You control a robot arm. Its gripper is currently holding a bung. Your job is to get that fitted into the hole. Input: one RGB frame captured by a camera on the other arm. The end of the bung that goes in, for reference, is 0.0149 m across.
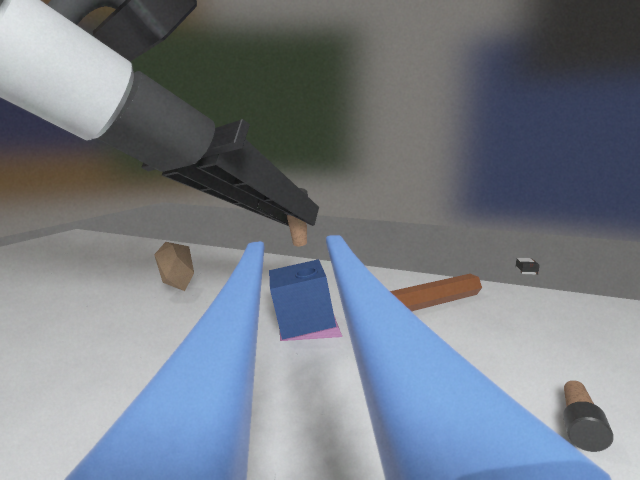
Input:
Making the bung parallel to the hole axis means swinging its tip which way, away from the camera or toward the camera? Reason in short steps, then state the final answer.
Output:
If it were straight, the bung would be seen about 74° from end-on
It's seen about 65° from end-on
Its tail end leans 74 - 65 = 9° toward the camera, so its tip points away from the camera
Answer: Toward
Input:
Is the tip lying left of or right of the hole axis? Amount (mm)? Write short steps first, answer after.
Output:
Tip at (300, 243), hole at (306, 271)
Gap along the axis ≈ 25.3 mm
Pushed straight in, it lands at (306, 271)
Its miss has a component of 0.0 px right
Scale that way ≈ 1.21 px/mm
Offset = 0.0 / 1.21 = 0.0 mm
Answer: 0.0 mm
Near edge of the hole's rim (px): (306, 275)
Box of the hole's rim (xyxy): [297, 268, 315, 275]
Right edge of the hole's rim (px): (315, 269)
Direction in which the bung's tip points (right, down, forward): [0.09, 0.90, 0.43]
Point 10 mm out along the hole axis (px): (303, 260)
